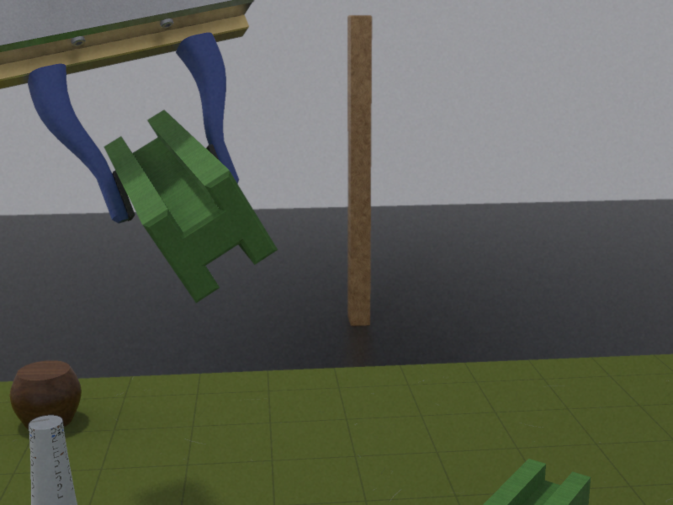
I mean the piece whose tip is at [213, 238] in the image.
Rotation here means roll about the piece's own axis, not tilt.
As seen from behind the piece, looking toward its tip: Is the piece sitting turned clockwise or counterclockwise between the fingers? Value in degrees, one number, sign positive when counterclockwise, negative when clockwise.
-19.7
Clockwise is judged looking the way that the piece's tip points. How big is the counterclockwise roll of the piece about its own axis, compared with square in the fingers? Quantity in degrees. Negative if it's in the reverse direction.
-19.7
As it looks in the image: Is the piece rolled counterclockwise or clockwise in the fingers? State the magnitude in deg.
Counterclockwise, 19.7 deg
